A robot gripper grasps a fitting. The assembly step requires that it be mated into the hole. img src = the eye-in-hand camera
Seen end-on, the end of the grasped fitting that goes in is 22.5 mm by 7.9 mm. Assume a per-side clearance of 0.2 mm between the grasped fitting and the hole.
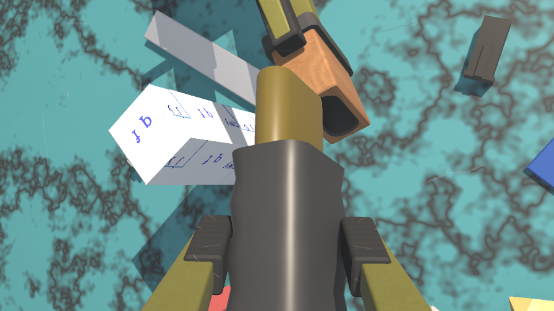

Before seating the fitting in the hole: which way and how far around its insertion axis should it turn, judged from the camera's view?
clockwise 2°
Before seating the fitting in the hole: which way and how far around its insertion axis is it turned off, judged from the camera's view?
counterclockwise 2°
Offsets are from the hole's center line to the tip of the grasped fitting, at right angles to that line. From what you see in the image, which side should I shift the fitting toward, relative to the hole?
The right
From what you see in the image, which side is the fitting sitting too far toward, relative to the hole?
The left
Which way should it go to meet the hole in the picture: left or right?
Right
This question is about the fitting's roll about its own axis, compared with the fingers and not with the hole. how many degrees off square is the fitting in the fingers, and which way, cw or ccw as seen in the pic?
29° ccw
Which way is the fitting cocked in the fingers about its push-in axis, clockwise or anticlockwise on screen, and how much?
anticlockwise, 29°
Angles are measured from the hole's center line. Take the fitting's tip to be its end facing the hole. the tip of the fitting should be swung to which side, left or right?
left
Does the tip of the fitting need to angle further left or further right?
Further left
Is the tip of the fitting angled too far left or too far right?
Too far right
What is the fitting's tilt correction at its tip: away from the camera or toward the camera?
The tip needs 5° away from the camera.
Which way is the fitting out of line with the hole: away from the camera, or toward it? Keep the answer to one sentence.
It is out of line toward the camera.
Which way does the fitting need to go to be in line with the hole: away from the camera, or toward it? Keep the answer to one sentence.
It needs to go away from the camera.
